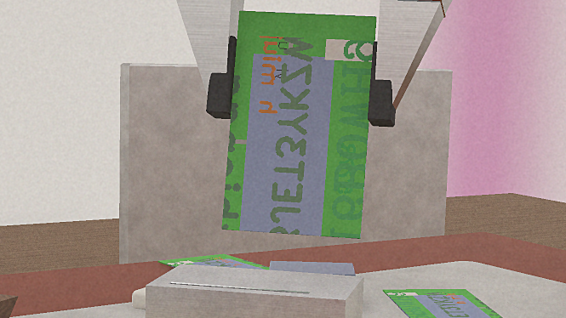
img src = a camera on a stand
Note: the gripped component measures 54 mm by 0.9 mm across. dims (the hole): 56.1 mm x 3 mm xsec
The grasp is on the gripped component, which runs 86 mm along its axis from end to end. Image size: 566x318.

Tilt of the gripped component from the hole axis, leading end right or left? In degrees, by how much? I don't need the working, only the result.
3° left
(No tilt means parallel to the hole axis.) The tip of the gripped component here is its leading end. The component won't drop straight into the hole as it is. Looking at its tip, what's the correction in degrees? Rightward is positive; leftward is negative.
+3°
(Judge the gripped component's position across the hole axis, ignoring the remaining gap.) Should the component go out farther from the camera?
Yes
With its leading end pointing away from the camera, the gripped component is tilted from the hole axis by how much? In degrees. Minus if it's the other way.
-12
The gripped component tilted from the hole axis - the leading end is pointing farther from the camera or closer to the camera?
Closer
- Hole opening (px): (238, 287)
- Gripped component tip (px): (290, 234)
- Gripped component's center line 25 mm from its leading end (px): (295, 169)
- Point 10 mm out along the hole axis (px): (239, 262)
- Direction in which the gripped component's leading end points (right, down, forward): [-0.07, 1.00, -0.06]
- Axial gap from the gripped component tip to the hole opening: 23.6 mm
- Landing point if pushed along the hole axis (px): (288, 294)
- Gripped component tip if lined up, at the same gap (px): (240, 228)
